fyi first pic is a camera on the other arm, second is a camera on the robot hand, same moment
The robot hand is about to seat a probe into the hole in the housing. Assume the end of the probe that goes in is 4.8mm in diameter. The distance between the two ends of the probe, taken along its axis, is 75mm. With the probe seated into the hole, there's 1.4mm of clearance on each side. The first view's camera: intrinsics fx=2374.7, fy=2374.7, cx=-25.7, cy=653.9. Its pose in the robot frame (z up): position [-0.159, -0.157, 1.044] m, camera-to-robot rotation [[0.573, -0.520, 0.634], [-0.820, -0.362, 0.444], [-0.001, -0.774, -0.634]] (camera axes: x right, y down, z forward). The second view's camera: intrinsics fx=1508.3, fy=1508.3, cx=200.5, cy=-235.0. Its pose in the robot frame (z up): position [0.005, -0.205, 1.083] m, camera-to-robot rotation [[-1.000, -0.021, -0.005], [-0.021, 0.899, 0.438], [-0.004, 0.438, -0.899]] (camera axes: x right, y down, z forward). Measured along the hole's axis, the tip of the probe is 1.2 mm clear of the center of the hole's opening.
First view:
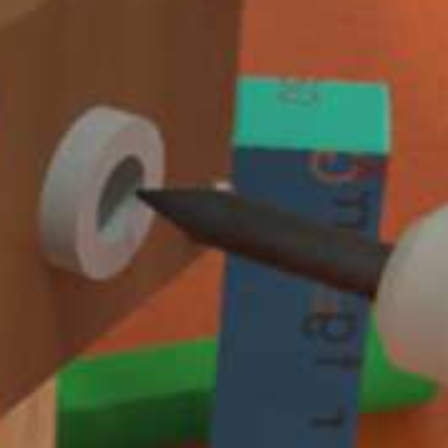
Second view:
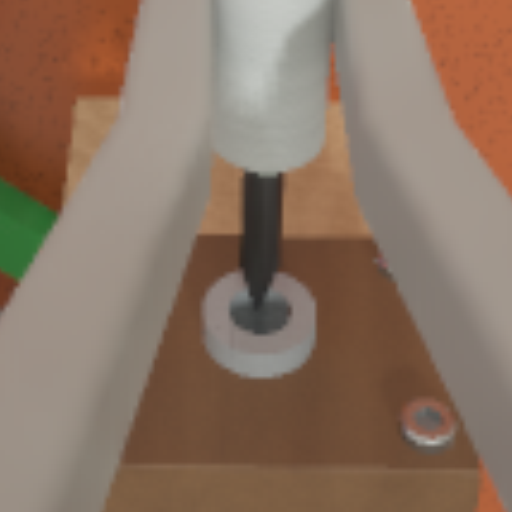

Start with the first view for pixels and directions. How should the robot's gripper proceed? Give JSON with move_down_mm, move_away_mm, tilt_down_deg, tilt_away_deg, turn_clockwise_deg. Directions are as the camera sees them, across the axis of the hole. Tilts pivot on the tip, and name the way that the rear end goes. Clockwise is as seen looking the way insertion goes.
{"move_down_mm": 1.0, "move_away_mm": 0.1, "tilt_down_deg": 0, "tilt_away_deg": 0, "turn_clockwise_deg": 0}
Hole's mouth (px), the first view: x=121, y=200
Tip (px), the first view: x=136, y=192
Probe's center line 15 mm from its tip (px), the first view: x=293, y=243
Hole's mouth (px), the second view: x=259, y=310
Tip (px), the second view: x=257, y=308
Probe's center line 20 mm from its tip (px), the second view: x=263, y=180
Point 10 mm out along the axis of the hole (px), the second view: x=263, y=248
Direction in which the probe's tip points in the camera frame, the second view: [-0.02, 0.90, 0.44]
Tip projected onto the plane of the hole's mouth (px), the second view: x=256, y=315
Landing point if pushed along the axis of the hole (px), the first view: x=123, y=188
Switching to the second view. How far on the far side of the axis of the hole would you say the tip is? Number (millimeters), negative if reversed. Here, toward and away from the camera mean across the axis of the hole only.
-1
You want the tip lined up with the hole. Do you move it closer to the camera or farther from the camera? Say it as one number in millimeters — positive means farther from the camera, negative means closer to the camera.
1
